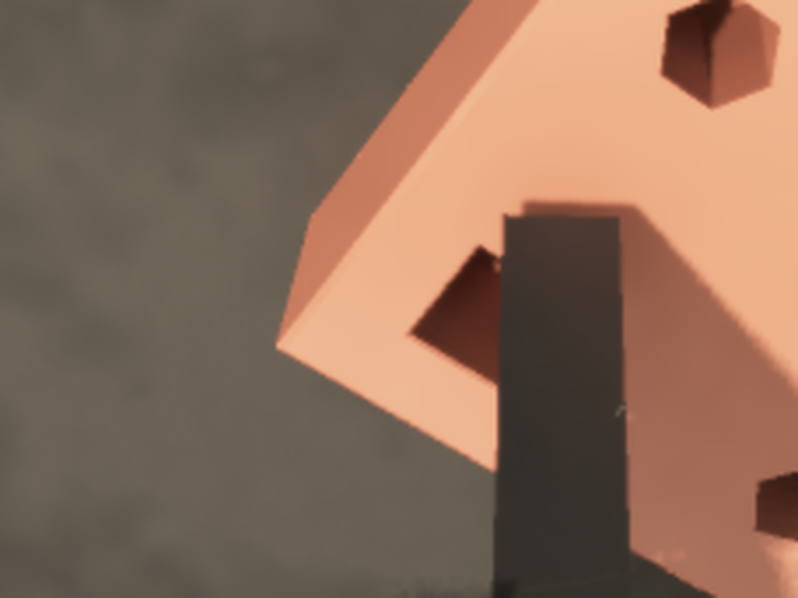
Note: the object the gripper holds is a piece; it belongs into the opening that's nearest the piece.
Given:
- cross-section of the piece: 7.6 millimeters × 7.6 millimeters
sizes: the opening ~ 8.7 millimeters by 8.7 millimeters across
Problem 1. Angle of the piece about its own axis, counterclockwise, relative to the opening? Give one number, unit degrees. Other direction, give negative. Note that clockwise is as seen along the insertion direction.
33.2

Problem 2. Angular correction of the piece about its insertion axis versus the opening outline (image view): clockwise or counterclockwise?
clockwise

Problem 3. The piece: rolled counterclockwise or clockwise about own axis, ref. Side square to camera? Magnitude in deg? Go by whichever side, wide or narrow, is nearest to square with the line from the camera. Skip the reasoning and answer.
clockwise, 2.0°

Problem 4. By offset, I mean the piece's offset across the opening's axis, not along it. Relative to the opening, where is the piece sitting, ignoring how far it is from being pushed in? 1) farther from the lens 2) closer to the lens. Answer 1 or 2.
2

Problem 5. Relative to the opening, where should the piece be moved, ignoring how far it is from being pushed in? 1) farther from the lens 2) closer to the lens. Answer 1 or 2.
1

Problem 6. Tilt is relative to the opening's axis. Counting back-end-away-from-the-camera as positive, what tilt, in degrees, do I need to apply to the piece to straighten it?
-14.9 degrees
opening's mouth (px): (496, 323)
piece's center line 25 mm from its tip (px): (559, 559)
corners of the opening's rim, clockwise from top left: (479, 246), (583, 311), (512, 396), (408, 335)
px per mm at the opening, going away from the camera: 12.3
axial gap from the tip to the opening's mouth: 2.2 mm
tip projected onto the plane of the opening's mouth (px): (559, 241)
